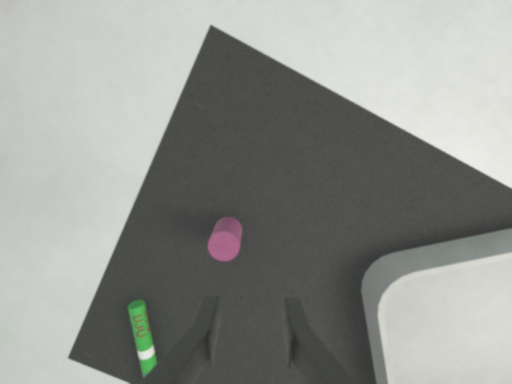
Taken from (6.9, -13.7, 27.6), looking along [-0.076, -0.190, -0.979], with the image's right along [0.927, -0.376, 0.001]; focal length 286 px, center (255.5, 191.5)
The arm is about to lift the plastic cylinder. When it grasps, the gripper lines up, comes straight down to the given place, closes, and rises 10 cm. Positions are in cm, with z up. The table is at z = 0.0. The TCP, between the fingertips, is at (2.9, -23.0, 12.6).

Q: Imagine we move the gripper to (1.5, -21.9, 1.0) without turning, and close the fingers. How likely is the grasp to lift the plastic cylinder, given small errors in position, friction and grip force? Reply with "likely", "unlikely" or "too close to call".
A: unlikely
